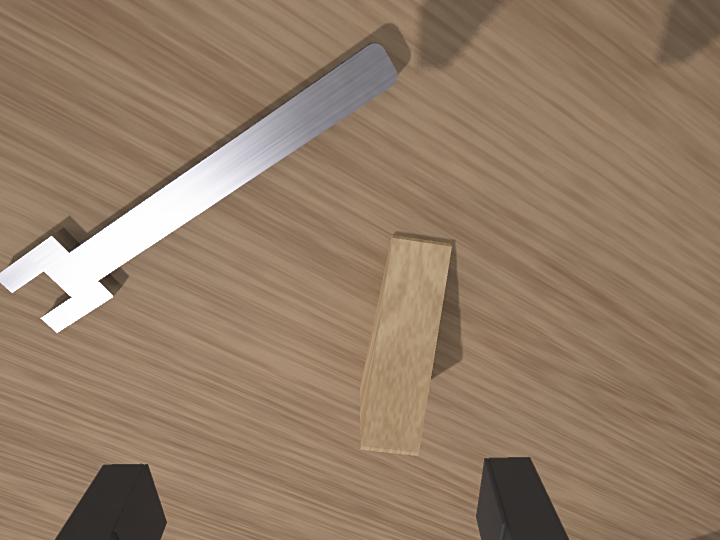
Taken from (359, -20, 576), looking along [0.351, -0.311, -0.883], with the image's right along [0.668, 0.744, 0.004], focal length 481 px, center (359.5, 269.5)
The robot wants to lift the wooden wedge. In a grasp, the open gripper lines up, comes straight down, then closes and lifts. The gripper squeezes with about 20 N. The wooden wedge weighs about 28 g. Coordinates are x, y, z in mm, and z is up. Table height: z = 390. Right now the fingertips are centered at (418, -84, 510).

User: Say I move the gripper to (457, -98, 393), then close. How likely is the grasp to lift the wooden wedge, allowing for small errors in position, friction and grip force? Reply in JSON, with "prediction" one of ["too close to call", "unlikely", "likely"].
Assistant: {"prediction": "likely"}
